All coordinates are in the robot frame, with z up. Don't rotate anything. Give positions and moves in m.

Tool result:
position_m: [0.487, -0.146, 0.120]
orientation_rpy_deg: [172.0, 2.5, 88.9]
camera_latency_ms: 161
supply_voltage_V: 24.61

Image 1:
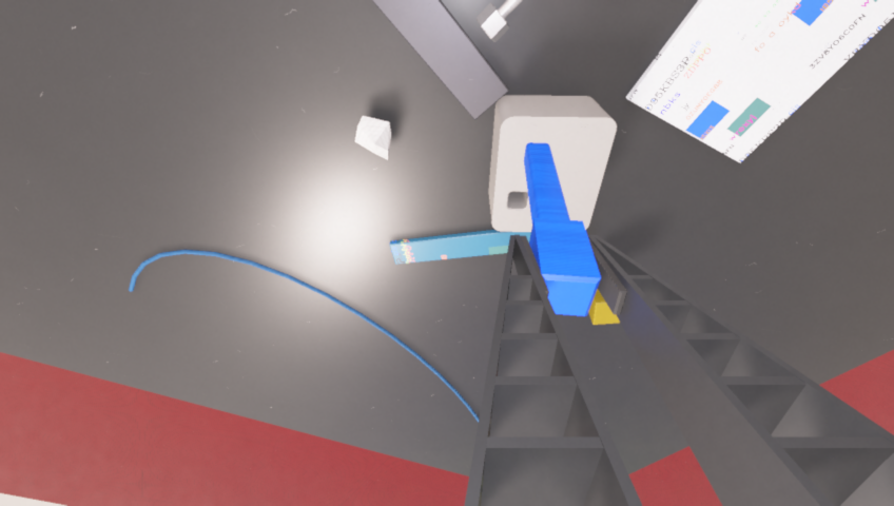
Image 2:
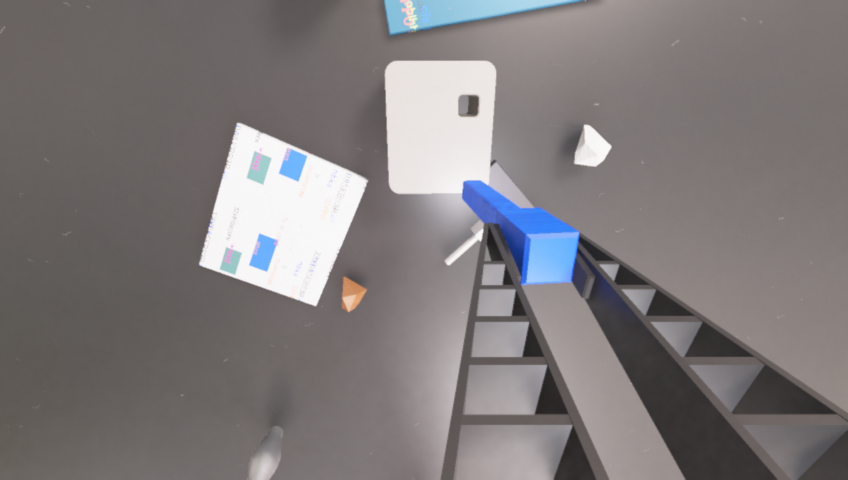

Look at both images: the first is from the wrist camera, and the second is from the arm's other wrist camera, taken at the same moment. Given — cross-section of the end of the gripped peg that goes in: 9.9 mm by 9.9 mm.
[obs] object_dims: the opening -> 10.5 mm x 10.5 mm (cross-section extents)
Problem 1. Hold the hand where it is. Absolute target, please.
[0.487, -0.146, 0.120]
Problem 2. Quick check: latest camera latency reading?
161 ms
